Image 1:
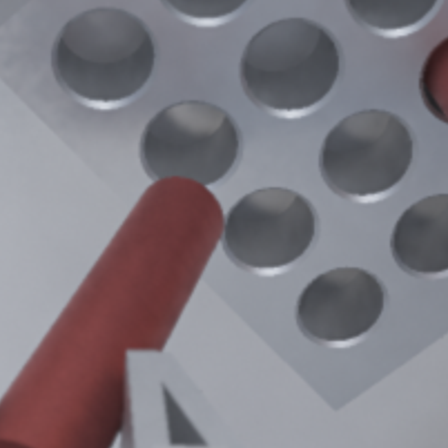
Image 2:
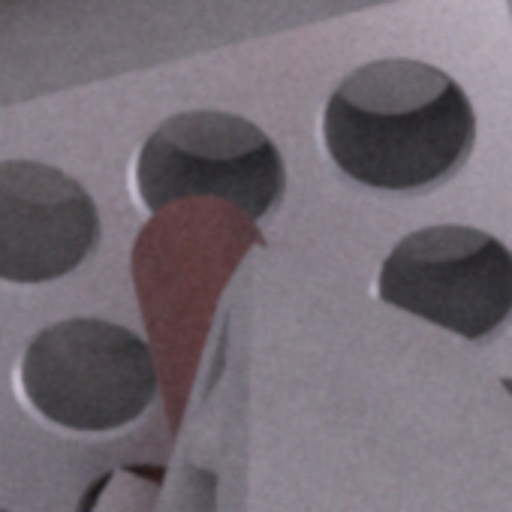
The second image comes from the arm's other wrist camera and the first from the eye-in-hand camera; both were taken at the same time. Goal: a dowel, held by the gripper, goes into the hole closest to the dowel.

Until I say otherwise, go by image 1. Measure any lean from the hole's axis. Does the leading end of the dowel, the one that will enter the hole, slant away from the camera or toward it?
away
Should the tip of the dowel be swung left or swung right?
It should be swung left.
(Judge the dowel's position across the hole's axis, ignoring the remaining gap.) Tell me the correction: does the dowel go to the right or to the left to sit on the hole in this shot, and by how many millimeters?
To the right, 3.2 millimeters
